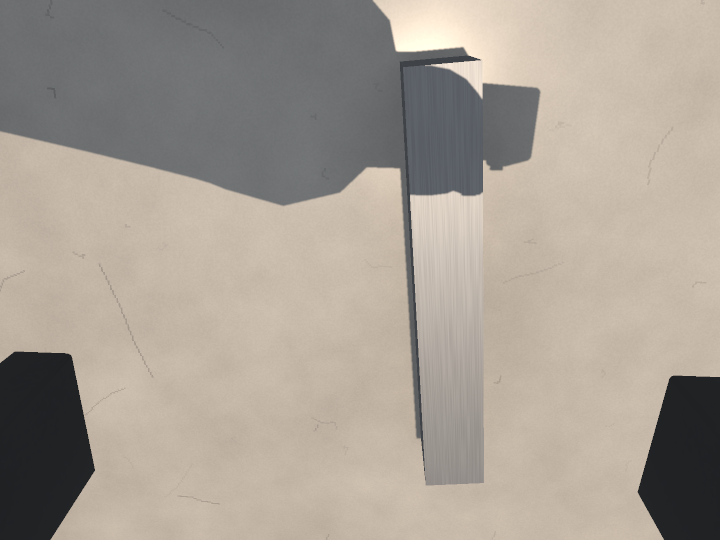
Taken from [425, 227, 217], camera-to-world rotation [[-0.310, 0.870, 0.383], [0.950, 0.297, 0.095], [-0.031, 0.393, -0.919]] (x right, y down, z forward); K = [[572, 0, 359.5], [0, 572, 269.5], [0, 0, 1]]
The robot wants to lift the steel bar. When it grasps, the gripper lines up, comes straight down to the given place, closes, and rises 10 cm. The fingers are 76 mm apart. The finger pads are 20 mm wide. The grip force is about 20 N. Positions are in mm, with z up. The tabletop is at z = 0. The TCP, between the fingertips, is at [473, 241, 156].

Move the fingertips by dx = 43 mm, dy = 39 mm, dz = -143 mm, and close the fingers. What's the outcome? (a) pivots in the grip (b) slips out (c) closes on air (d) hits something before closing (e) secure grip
e

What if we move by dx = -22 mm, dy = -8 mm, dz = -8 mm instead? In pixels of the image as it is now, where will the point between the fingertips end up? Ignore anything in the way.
[365, 241]

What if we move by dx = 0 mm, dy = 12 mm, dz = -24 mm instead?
[436, 357]

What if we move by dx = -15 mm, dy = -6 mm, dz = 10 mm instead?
[353, 361]
